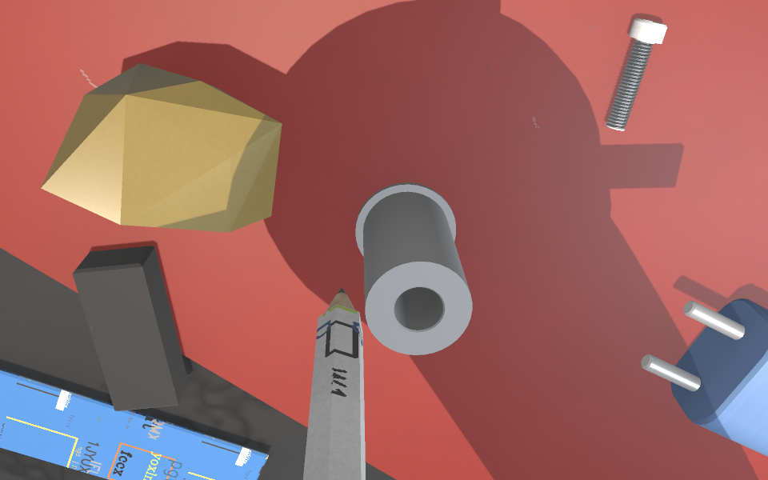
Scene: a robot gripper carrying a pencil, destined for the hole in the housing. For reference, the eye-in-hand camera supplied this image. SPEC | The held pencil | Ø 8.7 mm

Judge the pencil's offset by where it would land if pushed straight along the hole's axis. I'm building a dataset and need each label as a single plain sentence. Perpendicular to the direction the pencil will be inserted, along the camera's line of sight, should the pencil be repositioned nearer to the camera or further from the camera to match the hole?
It should be repositioned further from the camera.
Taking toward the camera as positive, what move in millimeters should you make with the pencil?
-9 mm
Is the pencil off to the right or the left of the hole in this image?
The left
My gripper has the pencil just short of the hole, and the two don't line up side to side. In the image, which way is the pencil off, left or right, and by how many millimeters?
Left, 16 mm
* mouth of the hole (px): [418, 309]
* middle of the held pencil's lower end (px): [341, 290]
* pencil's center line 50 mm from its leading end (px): [335, 467]
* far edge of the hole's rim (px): [419, 330]
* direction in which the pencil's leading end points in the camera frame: [-0.04, -0.41, 0.91]
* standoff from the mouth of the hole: 6 mm
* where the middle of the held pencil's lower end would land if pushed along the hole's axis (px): [342, 276]
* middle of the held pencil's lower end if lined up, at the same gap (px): [421, 324]
